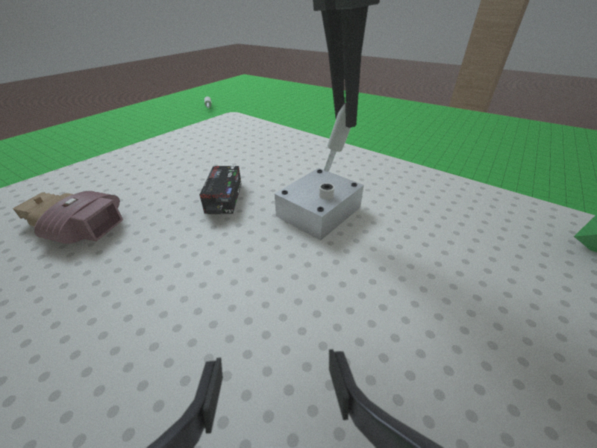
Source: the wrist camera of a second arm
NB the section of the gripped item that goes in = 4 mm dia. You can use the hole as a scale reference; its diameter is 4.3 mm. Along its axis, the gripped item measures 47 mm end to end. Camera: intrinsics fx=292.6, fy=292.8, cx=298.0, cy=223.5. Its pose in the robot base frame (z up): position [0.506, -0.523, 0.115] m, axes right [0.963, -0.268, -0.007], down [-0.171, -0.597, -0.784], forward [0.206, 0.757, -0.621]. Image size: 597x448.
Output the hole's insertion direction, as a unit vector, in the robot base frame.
[0.00, 0.00, -1.00]
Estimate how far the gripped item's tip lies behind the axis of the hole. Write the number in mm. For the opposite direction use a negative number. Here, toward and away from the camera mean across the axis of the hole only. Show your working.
Tip at (326, 170), hole at (326, 186)
Gap along the axis ≈ 12.1 mm
Pushed straight in, it lands at (325, 185)
Its miss has a component of 1.1 px away from the viewer
Scale that way ≈ 0.72 px/mm
Offset = 1.1 / 0.72 = 1.5 mm
Answer: +1.5
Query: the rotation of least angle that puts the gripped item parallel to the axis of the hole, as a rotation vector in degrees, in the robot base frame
[-7, -13, 0]
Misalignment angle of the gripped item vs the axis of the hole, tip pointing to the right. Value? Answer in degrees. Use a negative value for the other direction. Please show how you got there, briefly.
Tip at (326, 170)
30 mm back along its center line: (340, 130)
If it were straight, that would be at (328, 128)
The difference has a component of 12.3 px to the right
At about 1.58 px/mm, that's 12.3 / 1.58 = 7.8 mm
Its rear end leans asin(7.8 / 30) = 15° that way, so its tip points to the left
Answer: -15
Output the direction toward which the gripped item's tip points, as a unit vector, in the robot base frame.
[-0.23, 0.12, -0.97]
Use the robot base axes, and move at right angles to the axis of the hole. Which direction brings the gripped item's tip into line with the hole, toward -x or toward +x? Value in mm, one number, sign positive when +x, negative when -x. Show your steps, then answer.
Move to the right ≈ 1.1 mm, along [0.93, -0.37, 0.00]
Move away from the viewer ≈ -1.5 mm, along [0.37, 0.93, 0.00]
x: 1.1 × 0.93 + -1.5 × 0.37 = 0.5 mm
Answer: +0.5
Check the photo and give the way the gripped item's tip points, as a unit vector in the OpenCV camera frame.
[-0.25, 0.73, 0.64]
